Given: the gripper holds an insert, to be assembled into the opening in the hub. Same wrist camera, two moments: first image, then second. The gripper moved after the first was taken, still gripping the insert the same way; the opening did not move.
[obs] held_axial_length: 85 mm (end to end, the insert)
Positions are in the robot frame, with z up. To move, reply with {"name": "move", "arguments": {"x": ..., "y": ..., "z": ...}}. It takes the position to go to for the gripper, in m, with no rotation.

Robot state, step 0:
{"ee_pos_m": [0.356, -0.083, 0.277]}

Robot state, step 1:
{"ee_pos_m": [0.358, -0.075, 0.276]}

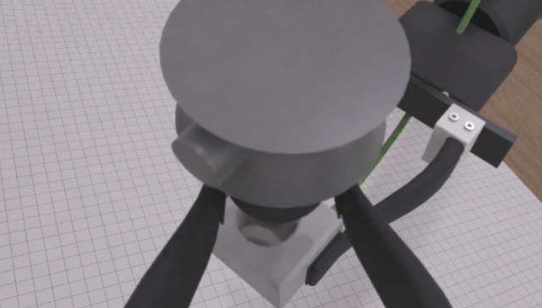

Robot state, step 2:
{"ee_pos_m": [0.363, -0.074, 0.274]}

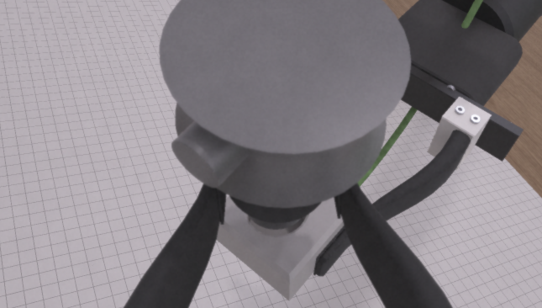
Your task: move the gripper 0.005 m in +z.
{"name": "move", "arguments": {"x": 0.363, "y": -0.074, "z": 0.279}}
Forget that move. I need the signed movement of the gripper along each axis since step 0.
[0.007, 0.009, -0.003]
